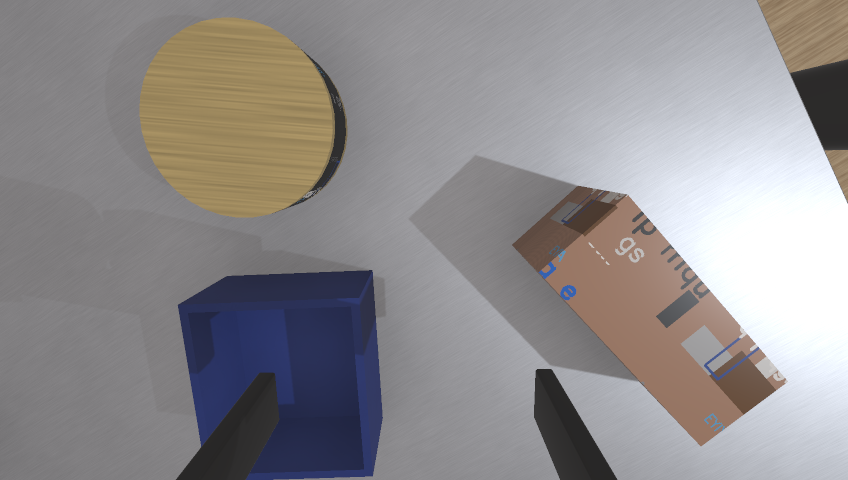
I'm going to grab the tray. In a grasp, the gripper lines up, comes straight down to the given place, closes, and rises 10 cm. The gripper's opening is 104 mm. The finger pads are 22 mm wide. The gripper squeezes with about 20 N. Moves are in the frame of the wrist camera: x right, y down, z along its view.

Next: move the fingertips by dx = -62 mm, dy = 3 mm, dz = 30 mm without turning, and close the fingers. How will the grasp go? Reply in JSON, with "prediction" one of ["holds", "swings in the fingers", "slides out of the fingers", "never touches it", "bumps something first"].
{"prediction": "holds"}
